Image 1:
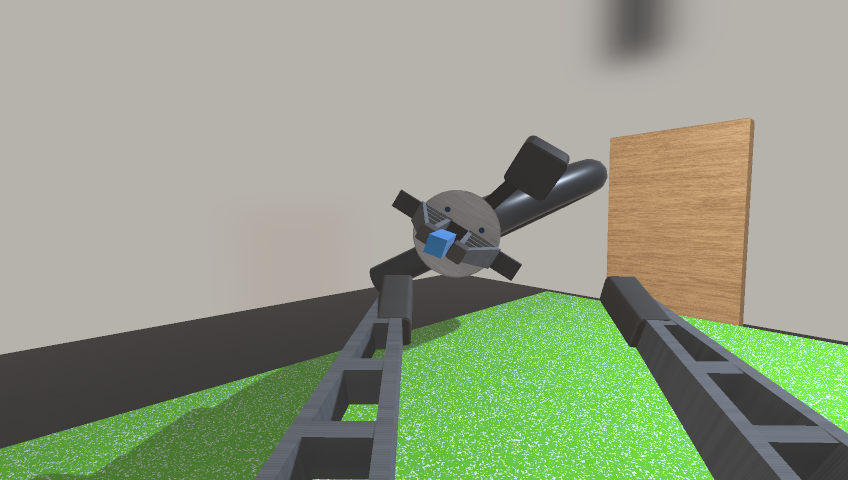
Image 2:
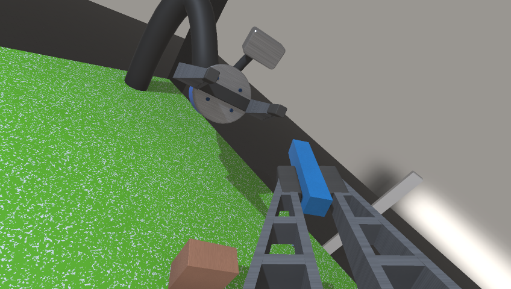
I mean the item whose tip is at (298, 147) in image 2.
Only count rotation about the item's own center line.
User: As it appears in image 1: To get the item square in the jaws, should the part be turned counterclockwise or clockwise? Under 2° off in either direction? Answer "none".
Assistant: clockwise
